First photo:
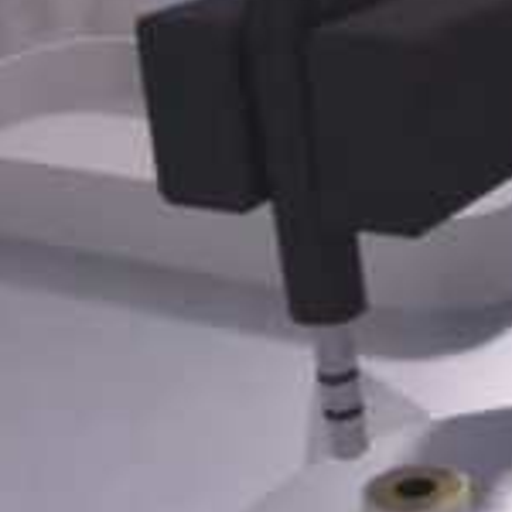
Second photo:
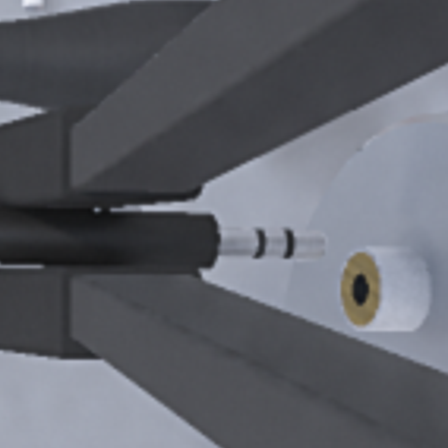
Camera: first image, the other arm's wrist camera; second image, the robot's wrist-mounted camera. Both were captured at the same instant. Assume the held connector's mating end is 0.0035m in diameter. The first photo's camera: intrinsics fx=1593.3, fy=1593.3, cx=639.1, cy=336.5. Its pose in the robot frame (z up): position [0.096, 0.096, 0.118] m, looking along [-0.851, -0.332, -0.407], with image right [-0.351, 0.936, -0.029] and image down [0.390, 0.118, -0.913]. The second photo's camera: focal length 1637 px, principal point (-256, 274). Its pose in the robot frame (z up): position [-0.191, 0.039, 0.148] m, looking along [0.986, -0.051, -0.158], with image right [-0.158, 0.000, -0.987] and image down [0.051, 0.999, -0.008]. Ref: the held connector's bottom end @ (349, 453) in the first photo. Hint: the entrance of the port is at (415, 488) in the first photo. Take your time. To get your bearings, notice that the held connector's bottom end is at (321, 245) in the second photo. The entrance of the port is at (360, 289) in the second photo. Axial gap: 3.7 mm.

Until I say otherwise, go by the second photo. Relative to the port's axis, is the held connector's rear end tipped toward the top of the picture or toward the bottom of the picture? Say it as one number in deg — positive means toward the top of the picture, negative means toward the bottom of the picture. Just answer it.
1.1
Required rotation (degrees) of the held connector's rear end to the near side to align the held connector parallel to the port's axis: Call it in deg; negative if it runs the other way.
1.3
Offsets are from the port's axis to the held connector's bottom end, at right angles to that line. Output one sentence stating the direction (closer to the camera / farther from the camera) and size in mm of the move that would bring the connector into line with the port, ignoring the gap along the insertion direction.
Move it 2 mm closer to the camera.
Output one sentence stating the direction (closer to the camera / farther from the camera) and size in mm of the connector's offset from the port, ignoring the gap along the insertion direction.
The connector is 2 mm farther from the camera.
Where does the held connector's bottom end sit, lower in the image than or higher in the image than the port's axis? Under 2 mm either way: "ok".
Higher
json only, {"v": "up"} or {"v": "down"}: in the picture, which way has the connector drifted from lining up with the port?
{"v": "up"}
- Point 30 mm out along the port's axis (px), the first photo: (384, 171)
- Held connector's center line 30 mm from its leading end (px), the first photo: (301, 131)
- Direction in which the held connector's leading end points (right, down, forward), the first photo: [0.06, 0.91, 0.42]
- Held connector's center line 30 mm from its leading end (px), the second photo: (75, 237)
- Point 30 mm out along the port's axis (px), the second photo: (114, 287)
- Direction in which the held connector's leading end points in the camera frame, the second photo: [0.99, 0.03, 0.14]
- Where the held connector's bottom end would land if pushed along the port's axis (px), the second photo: (351, 245)
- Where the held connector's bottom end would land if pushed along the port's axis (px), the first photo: (354, 489)
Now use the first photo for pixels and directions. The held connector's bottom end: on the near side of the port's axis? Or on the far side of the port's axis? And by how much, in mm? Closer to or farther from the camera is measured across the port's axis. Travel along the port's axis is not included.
Far side, 1 mm
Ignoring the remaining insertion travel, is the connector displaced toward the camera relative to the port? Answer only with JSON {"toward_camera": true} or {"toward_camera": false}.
{"toward_camera": false}
